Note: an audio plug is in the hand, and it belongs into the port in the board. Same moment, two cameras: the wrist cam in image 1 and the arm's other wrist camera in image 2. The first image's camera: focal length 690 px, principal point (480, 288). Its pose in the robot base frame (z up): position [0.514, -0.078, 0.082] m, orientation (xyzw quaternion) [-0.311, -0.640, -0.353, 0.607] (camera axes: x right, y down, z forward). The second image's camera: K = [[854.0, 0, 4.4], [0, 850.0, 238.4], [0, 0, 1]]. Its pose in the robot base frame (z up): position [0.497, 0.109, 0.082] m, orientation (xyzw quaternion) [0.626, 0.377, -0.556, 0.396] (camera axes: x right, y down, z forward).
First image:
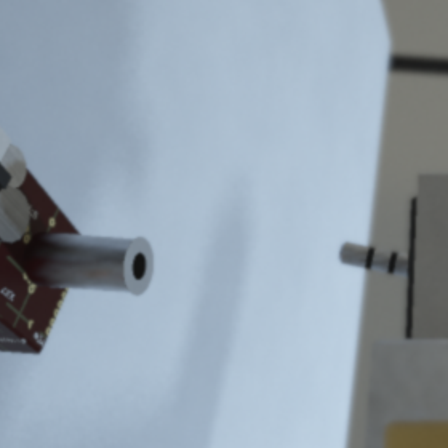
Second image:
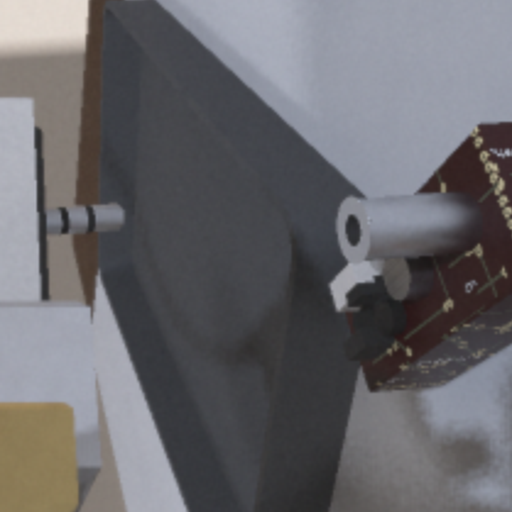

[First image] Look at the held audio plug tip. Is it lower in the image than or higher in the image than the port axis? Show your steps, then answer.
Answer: Tip at (340, 251), port at (139, 266)
Gap along the axis ≈ 29.9 mm
Pushed straight in, it lands at (148, 237)
Its miss has a component of 28.9 px up in the image
Scale that way ≈ 6.53 px/mm
Offset = 28.9 / 6.53 = 4.4 mm
Answer: Higher

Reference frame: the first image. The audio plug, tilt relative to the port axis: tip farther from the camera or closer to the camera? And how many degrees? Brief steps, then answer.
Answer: Tip at (340, 251)
10 mm back along its center line: (404, 265)
If it were straight, that would be at (405, 256)
The difference has a component of 0.7 px farther from the camera
At about 0.81 px/mm, that's 0.7 / 0.81 = 0.9 mm
Its tail end leans asin(0.9 / 10) = 5° that way, so its tip points closer to the camera
Answer: 5° closer

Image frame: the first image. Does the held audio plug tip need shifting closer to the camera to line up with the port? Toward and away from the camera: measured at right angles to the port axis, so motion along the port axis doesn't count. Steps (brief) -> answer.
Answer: The first image: tip at (340, 251), port at (139, 266)
The second image: tip at (121, 216), port at (353, 230)
Let g be the gap along the axis, d the offset away from the first image's camera, and s the offset downward in the first image
s ≈ -4.4 mm
In the first image it looks 27.6 mm out along the axis: 0.89 g + 0.45 d + 0.01 s = 27.6
In the second image it looks -4.2 mm across the axis (down is positive): -0.84 d + 0.54 s = -4.2
Solving: g = 30.0 mm, d = 2.2 mm
Answer: Yes

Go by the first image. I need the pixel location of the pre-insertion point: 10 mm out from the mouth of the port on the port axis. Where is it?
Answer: (204, 271)

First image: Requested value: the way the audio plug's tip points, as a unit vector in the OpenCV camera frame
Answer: [-0.98, -0.20, -0.07]

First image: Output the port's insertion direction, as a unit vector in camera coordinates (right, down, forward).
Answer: [-1.00, -0.07, 0.01]

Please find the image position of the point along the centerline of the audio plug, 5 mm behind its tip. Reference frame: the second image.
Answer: (85, 219)

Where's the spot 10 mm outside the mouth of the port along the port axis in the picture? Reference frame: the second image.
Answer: (278, 236)

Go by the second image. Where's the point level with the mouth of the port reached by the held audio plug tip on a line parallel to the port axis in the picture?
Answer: (341, 199)

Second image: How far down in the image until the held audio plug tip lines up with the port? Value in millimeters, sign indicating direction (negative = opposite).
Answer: 4.2
